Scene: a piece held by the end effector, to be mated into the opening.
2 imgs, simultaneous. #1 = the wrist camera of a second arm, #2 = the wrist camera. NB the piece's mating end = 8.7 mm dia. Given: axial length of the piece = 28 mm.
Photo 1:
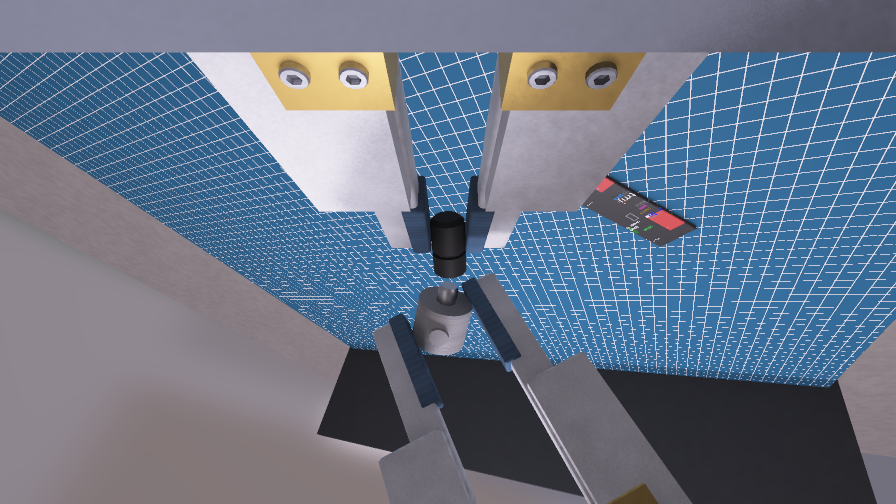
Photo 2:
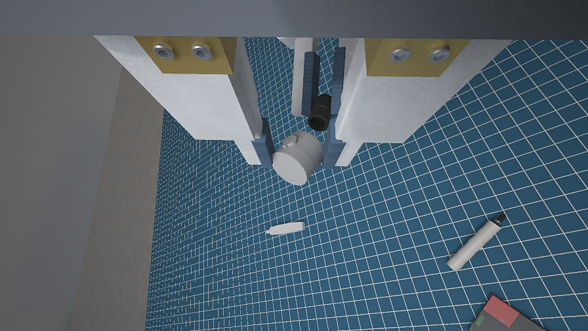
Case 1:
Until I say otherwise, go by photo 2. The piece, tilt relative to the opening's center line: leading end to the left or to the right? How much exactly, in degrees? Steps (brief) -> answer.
Leading end at (313,140)
20 mm back along its center line: (296,160)
If it were straight, that would be at (304,164)
The difference has a component of 9.4 px to the left
At about 1.74 px/mm, that's 9.4 / 1.74 = 5.4 mm
Its tail end leans asin(5.4 / 20) = 16° that way, so its leading end points to the right
=> 16° right
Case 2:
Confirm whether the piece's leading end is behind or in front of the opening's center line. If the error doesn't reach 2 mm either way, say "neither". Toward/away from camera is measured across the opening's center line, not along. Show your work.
Photo 2: leading end at (313,140), opening at (317,123)
Photo 1: leading end at (449,285), opening at (450,269)
Let g be the gap along the axis, d the offset away from photo 2's camera, and s the offset to the right in photo 2
s ≈ 1.2 mm
In photo 2 it looks 10.3 mm out along the axis: 0.68 g + 0.73 d = 10.3
In photo 1 it looks 6.7 mm out along the axis: 0.84 g - 0.48 d - 0.25 s = 6.7
Solving: g = 10.7 mm, d = 4.1 mm
=> behind
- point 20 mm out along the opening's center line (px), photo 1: (452,308)
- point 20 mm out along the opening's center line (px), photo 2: (309,145)
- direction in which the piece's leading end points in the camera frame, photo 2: [0.55, -0.64, 0.54]
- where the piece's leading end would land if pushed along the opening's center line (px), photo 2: (317,128)
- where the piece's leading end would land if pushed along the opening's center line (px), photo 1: (448,264)
